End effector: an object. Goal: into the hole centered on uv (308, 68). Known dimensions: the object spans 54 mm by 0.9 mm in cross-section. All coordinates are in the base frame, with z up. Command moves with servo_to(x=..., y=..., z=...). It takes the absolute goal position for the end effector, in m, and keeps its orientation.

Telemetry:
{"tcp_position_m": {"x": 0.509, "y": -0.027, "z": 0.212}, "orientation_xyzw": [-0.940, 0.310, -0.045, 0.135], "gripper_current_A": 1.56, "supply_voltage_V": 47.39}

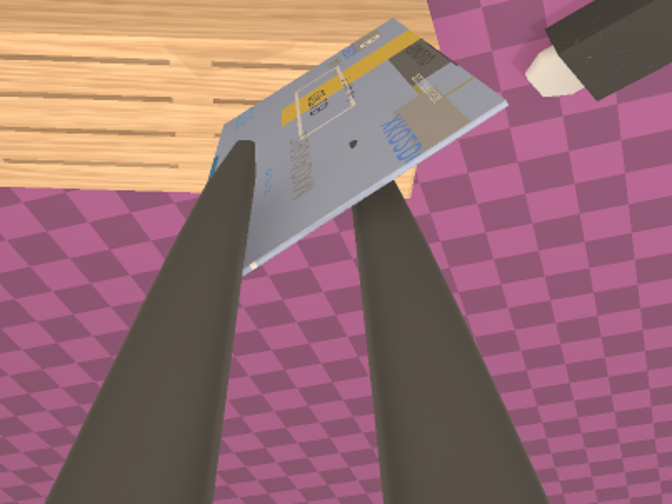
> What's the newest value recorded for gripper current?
1.56 A
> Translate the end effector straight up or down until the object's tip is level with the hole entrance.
servo_to(x=0.509, y=-0.027, z=0.203)
